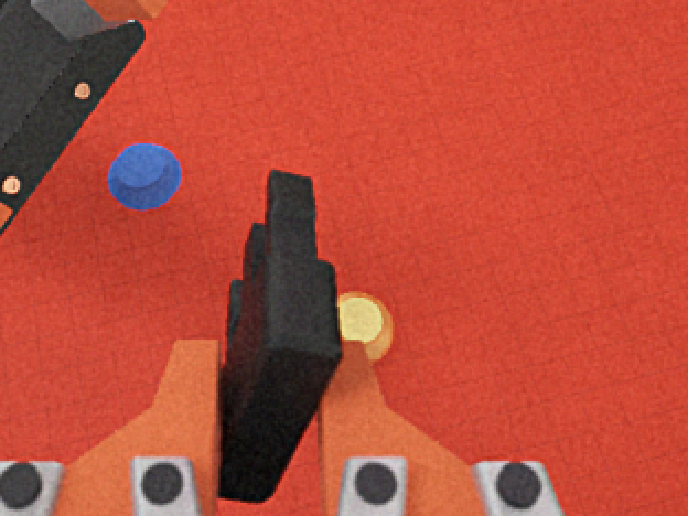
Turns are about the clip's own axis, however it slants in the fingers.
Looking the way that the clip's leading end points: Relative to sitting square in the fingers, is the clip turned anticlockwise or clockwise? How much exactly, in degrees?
Clockwise, 15.5°

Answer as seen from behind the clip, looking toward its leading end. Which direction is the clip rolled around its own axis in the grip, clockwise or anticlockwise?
Clockwise

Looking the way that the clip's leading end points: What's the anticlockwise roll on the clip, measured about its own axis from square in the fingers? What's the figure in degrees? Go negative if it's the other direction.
-15.5

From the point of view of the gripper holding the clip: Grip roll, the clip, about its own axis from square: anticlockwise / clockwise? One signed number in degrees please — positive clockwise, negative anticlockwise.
15.5
